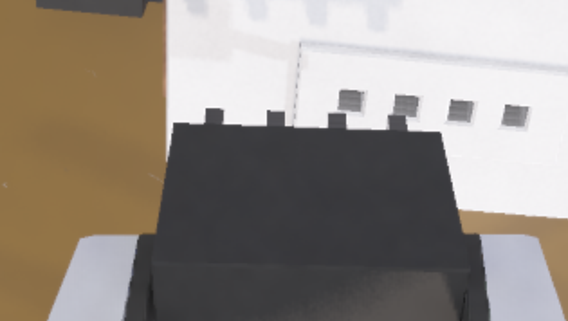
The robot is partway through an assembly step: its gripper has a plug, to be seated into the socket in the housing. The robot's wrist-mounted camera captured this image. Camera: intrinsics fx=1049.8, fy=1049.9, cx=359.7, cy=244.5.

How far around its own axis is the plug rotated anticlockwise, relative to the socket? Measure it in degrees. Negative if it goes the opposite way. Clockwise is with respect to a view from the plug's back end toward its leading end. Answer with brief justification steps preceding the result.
Across its leading end, its midline runs from (206, 116) to (404, 123)
Matched to the socket, that would run from (206, 112) to (404, 126)
So it's rolled about 2° anticlockwise
Final answer: 2
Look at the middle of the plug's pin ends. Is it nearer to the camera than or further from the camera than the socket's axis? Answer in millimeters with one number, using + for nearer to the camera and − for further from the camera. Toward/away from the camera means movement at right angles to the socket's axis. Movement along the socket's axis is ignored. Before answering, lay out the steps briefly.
Leading end at (306, 119), socket at (433, 110)
Gap along the axis ≈ 10.6 mm
Pushed straight in, it lands at (308, 80)
Its miss has a component of 35.5 px nearer to the camera
Scale that way ≈ 6.16 px/mm
Offset = 35.5 / 6.16 = 5.8 mm
Final answer: 5.8
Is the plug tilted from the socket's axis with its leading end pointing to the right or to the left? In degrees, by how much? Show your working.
Leading end at (306, 119)
30 mm back along its center line: (310, 260)
If it were straight, that would be at (299, 260)
The difference has a component of 11.0 px to the right
At about 9.04 px/mm, that's 11.0 / 9.04 = 1.2 mm
Its back end leans asin(1.2 / 30) = 2° that way, so its leading end points to the left
Final answer: 2° left
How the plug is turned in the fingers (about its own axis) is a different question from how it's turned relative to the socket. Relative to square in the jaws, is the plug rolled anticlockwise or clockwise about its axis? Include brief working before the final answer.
Across its leading end, its midline runs from (206, 116) to (404, 123)
Square in the fingers, that would run from (206, 121) to (405, 117)
So it's rolled about 4° clockwise
Final answer: clockwise
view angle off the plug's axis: 31°
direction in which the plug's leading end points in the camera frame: [-0.06, -0.61, 0.79]
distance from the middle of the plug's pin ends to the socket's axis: 18.6 mm
